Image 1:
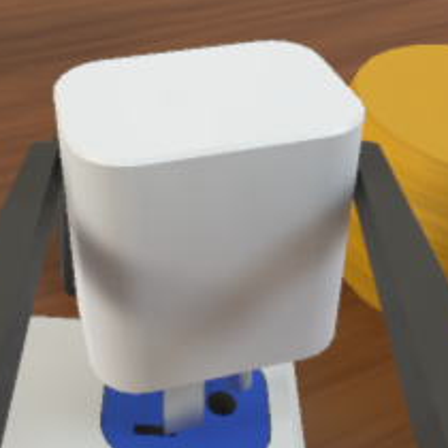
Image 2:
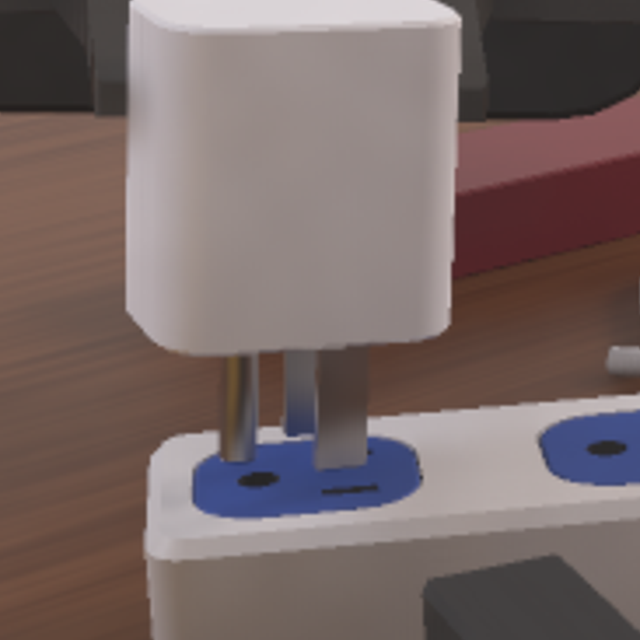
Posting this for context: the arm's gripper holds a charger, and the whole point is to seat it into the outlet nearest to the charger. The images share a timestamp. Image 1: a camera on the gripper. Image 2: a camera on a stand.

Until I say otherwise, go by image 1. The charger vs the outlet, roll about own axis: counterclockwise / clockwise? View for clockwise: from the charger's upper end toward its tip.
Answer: counterclockwise
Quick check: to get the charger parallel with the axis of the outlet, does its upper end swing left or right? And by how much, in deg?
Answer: right, 5°
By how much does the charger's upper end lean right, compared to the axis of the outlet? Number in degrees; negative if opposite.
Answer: -5
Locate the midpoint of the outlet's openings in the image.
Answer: (186, 400)
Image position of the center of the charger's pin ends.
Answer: (203, 390)
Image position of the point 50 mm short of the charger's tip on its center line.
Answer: (205, 134)
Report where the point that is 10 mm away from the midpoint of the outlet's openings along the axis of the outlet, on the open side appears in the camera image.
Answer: (192, 360)
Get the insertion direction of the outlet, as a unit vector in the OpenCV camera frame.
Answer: [-0.10, 0.82, 0.57]
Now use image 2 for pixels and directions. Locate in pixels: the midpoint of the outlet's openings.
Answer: (306, 475)
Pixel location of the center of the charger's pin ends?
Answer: (283, 454)
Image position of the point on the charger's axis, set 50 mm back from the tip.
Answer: (293, 56)
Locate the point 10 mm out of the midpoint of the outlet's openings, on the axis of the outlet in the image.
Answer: (300, 398)
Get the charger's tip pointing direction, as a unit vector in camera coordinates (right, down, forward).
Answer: [-0.04, 0.98, 0.20]
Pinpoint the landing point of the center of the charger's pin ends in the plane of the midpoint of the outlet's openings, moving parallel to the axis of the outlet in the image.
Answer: (285, 477)
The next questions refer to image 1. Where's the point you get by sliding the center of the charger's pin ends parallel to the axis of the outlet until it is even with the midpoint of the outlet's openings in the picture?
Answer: (201, 402)
